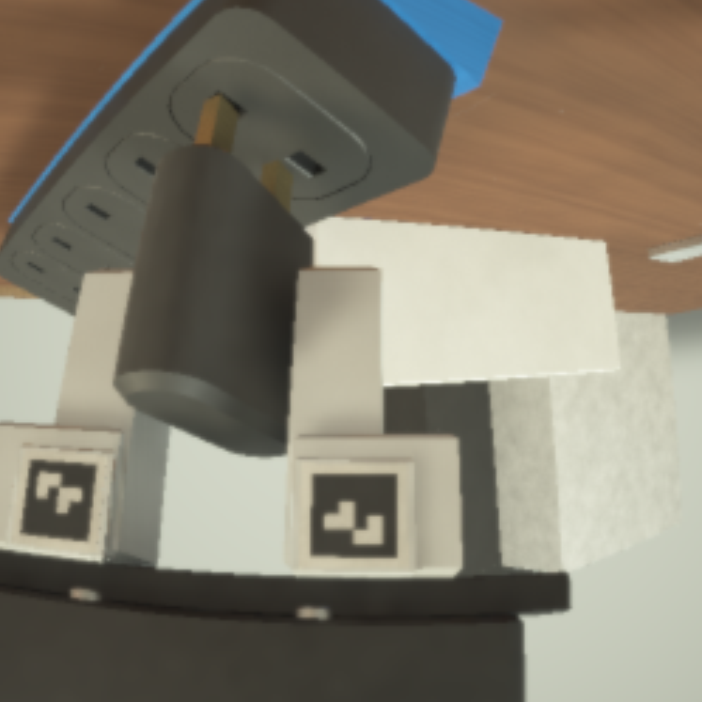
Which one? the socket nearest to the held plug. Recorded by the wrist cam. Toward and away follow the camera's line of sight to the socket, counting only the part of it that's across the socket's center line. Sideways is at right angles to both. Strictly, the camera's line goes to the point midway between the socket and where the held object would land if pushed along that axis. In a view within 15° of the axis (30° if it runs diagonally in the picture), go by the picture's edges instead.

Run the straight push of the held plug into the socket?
Not yet. Tilt the held plug's back end 12 deg left and 7 deg farther from the camera, pivoting on its tip. Twist it 22 deg counterclockwise, as seen from its back end. Shift the held plug 2.9 mm right and 1.3 mm farther from the camera. Then slide it straight in.

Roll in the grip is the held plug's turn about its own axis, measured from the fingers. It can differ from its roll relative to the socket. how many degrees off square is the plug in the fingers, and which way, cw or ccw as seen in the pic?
23° ccw

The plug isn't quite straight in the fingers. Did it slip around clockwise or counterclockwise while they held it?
It slipped around counterclockwise, 23 degrees.

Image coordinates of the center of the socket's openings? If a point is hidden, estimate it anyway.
(267,136)

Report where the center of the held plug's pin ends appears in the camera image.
(251,138)

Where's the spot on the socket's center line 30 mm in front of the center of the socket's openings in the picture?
(217,255)

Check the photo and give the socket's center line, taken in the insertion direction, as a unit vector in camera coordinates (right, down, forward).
[0.23, -0.88, 0.41]

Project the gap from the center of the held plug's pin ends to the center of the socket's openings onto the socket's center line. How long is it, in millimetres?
3.0 mm

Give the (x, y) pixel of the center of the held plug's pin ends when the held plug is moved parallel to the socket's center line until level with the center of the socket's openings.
(256,127)

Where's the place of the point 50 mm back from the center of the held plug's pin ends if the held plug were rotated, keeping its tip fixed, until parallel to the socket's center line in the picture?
(161,358)

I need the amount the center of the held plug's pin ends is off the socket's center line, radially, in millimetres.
3.2 mm
